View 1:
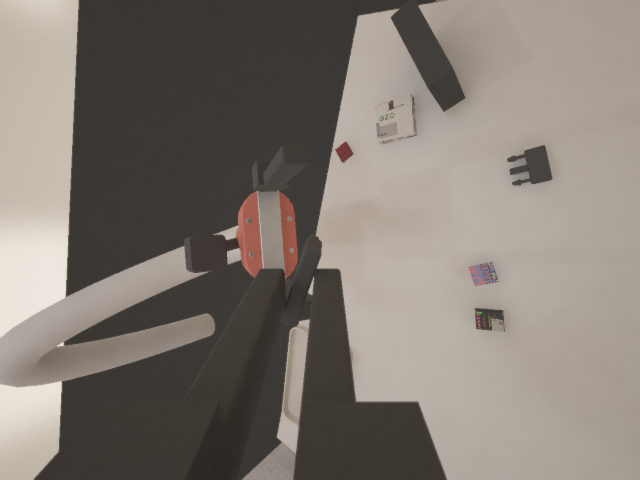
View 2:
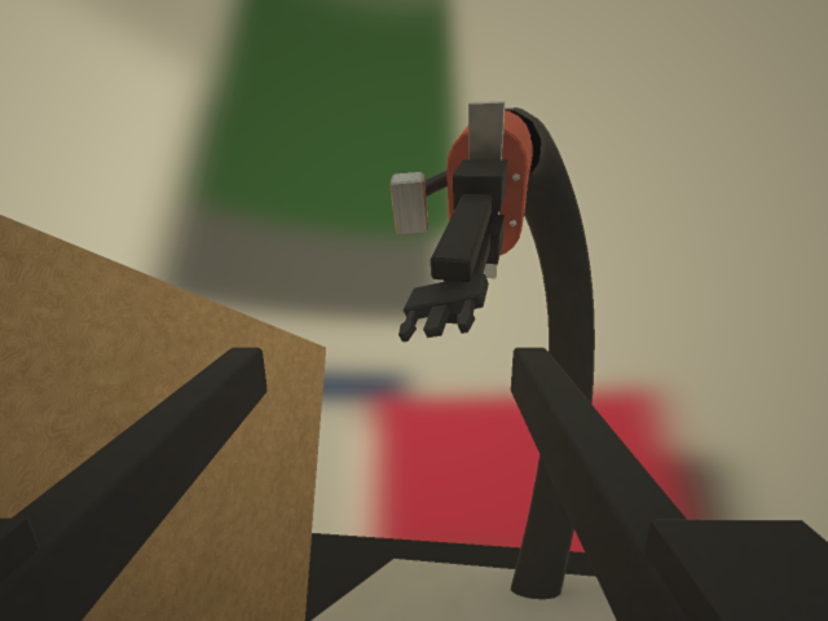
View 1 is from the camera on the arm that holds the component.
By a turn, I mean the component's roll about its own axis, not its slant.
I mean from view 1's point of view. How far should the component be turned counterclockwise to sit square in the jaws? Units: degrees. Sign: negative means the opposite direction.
19
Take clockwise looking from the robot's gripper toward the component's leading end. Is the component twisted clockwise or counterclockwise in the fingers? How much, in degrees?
Clockwise, 19°
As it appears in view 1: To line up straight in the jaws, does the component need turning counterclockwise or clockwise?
Counterclockwise
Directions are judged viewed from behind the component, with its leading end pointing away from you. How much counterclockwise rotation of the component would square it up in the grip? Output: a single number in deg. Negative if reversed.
19
